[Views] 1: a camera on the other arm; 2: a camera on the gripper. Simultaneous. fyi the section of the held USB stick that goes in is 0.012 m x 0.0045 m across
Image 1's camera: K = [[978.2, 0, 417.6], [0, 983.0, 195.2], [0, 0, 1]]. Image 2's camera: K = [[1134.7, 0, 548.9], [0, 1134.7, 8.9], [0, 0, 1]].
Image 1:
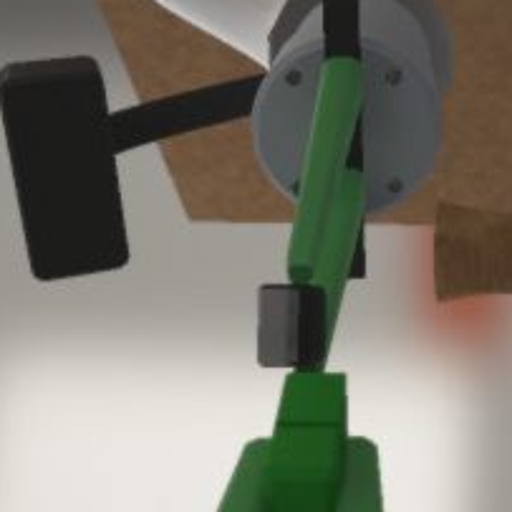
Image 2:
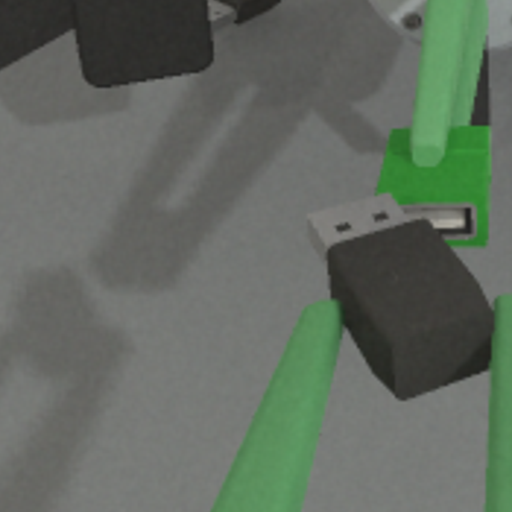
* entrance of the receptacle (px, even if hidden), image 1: (318, 420)
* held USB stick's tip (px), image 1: (272, 326)
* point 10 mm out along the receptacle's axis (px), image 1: (323, 385)
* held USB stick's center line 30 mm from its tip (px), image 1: (301, 323)
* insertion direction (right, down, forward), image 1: [0.00, 0.36, -0.93]
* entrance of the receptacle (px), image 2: (431, 221)
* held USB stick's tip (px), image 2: (349, 216)
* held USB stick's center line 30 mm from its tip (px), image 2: (434, 338)
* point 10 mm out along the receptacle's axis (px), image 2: (426, 258)
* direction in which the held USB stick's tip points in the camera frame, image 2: [-0.48, -0.33, 0.81]
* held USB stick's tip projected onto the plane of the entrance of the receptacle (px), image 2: (359, 177)
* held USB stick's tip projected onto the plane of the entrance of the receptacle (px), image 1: (262, 362)
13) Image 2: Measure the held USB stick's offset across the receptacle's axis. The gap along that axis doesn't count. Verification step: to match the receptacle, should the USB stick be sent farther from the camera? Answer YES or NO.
YES
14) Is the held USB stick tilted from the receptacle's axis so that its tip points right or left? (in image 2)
left
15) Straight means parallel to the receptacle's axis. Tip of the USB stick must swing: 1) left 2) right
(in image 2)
2
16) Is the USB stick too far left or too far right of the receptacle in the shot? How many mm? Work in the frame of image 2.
Left, 11.7 mm
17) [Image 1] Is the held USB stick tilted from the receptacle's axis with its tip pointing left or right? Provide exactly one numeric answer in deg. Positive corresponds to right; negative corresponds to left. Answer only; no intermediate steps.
-8
